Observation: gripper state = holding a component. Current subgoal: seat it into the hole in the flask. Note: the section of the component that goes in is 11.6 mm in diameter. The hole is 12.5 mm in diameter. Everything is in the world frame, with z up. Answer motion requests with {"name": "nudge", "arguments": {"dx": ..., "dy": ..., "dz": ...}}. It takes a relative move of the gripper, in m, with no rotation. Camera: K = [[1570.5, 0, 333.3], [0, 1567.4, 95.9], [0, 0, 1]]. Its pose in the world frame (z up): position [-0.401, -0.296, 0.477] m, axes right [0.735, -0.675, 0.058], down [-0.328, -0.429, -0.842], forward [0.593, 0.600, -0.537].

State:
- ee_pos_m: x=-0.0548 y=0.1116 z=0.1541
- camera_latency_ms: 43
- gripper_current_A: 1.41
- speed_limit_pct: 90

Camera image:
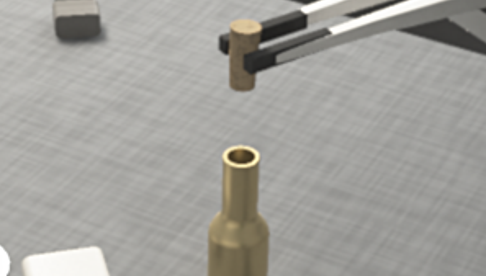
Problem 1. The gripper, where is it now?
x=-0.0548 y=0.1116 z=0.1541
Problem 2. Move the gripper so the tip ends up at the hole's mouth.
{"name": "nudge", "arguments": {"dx": 0.0011, "dy": 0.0003, "dz": -0.0355}}
